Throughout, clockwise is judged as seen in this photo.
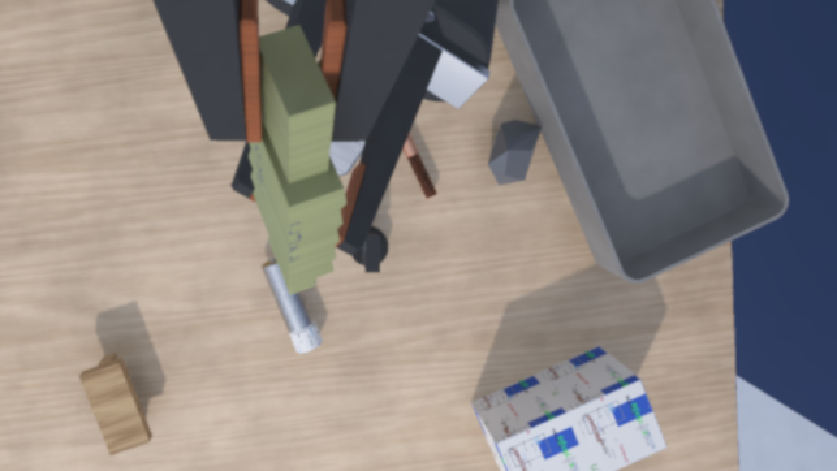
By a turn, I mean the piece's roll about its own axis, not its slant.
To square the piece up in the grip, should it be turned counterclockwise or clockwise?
Clockwise
